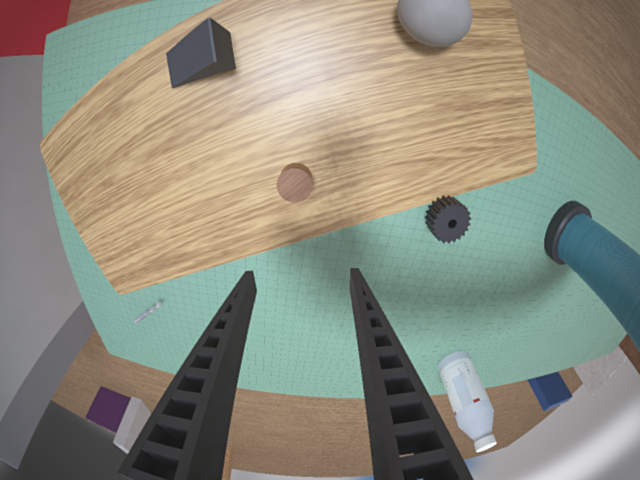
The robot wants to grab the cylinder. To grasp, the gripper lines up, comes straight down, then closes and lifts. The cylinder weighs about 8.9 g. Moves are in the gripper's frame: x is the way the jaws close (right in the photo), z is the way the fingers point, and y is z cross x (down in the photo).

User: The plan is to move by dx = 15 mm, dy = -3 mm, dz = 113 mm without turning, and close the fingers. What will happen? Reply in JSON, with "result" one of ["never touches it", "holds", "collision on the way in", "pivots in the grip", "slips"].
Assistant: {"result": "collision on the way in"}

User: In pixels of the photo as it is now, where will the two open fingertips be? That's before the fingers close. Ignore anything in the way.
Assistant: (296, 199) and (352, 197)

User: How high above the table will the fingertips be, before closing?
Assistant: 12 mm
